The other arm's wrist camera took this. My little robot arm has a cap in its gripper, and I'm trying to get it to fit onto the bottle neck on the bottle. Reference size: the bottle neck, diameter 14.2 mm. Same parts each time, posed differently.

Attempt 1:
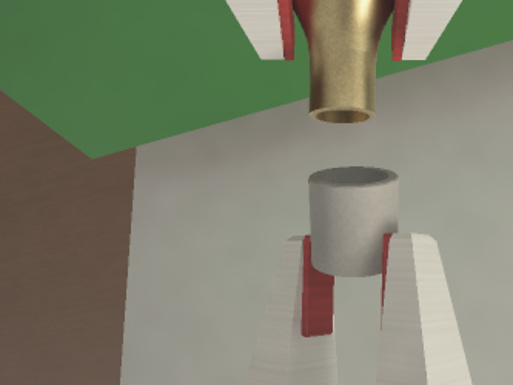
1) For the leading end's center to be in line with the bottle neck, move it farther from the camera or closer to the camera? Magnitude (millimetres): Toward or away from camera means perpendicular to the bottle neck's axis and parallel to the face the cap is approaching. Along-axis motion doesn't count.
3.1 mm farther
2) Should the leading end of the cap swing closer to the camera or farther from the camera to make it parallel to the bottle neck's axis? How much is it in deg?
21° farther
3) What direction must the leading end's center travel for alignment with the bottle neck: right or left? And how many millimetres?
2.4 mm left
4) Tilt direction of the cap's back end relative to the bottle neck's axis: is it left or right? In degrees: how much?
1° right
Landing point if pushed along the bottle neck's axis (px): (353, 113)
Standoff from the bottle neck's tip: 13.0 mm

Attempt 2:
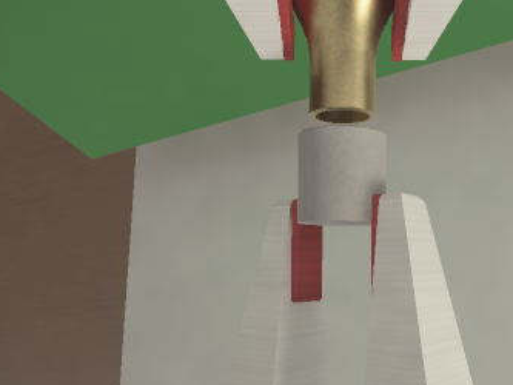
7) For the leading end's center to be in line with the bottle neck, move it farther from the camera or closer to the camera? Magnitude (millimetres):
0.0 mm
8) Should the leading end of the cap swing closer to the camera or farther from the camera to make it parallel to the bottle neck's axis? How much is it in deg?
0°
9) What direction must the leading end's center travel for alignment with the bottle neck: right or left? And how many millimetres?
0.0 mm
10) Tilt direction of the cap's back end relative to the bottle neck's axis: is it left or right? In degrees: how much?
0°
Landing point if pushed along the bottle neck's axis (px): (342, 116)
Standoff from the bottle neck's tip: 3.8 mm

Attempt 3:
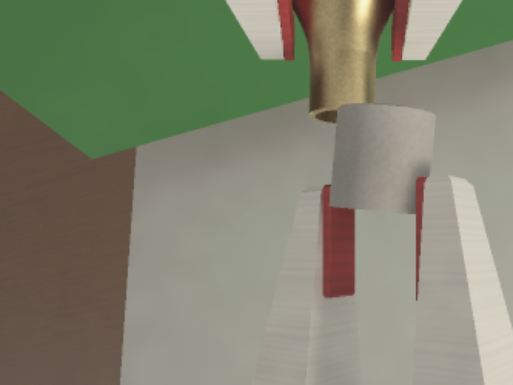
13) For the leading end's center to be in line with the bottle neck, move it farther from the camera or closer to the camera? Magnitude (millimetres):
12.3 mm farther
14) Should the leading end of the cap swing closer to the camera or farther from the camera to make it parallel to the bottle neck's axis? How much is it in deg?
6° farther
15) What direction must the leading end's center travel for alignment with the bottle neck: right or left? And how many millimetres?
8.9 mm left
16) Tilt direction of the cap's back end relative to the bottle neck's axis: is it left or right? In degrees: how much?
5° left
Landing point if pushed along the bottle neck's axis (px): (386, 100)
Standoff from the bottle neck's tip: 2.1 mm

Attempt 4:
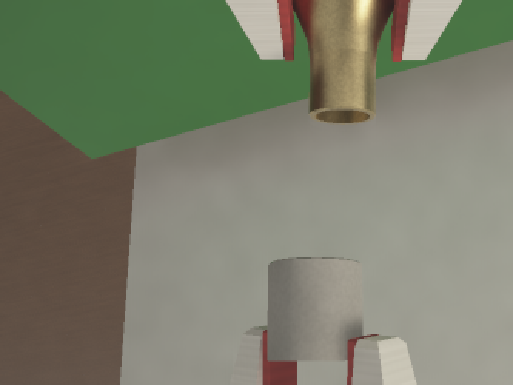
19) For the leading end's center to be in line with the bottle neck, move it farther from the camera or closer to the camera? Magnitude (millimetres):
6.6 mm farther
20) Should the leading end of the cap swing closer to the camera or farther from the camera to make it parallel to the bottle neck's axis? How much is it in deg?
9° closer
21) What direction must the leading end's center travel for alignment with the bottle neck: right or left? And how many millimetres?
5.3 mm right
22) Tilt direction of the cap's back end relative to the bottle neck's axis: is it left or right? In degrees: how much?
1° right
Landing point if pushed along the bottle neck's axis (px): (316, 108)
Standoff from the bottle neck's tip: 31.2 mm

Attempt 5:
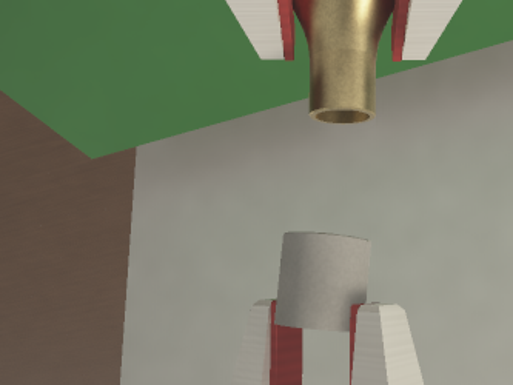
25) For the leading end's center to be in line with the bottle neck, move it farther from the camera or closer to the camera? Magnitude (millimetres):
0.2 mm farther
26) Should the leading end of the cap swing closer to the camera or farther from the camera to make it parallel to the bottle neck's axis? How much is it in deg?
4° closer
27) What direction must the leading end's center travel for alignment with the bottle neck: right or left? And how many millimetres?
3.0 mm right
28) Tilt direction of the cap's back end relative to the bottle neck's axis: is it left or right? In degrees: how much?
5° left
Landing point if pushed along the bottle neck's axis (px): (328, 116)
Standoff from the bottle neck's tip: 25.8 mm

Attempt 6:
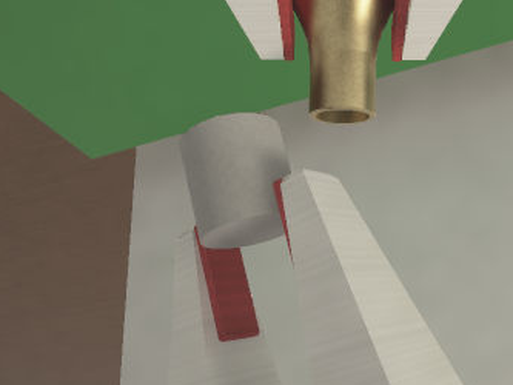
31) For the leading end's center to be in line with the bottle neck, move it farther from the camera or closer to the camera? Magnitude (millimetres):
13.7 mm farther
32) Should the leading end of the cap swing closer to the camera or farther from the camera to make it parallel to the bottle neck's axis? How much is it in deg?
12° closer
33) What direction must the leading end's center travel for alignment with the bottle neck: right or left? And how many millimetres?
22.2 mm right
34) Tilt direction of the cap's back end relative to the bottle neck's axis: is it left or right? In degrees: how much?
14° right
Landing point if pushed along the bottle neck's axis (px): (230, 95)
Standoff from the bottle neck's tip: 7.7 mm

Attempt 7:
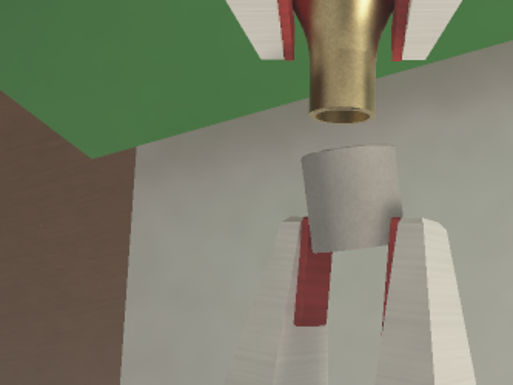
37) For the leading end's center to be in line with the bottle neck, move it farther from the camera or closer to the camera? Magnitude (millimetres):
8.3 mm farther
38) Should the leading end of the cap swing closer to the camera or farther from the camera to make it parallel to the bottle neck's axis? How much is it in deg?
3° farther
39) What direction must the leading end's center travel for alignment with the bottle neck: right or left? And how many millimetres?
1.1 mm left
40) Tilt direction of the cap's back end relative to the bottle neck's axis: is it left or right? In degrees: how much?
7° right
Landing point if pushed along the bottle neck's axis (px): (348, 106)
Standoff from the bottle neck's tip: 9.1 mm
